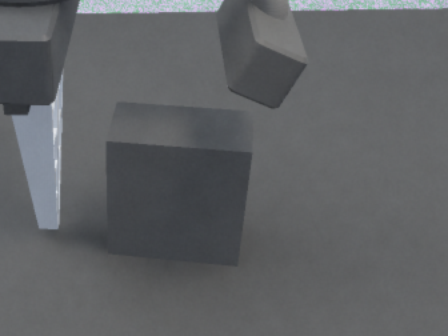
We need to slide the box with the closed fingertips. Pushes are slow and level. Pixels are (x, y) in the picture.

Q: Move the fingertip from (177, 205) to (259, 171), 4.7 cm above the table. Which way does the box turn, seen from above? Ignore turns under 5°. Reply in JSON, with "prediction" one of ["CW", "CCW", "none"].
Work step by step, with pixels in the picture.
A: In the picture, it goes mostly right.
The center of mass is at (178, 185). Projected to the push's height, it's at (179, 159).
The push's line passes below the center of mass.
Pushing right, below the center of mass, turns it counterclockwise.
Answer: {"prediction": "CCW"}
